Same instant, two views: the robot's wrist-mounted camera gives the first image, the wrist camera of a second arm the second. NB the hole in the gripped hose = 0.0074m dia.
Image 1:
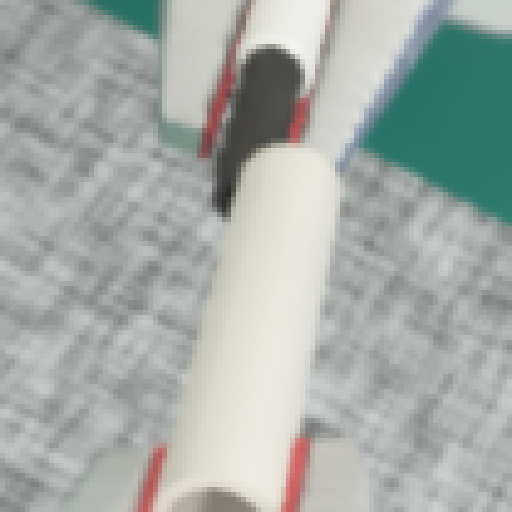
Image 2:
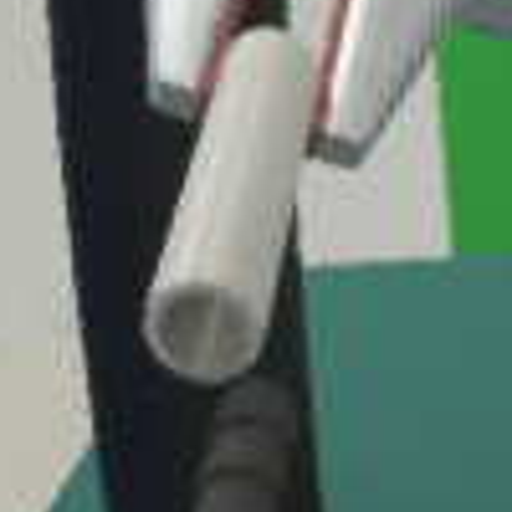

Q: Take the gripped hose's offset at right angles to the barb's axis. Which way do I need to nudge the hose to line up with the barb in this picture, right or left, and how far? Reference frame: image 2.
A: Right, 5.8 mm
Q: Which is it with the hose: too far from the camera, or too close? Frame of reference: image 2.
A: Too close to the camera, 3.5 mm.
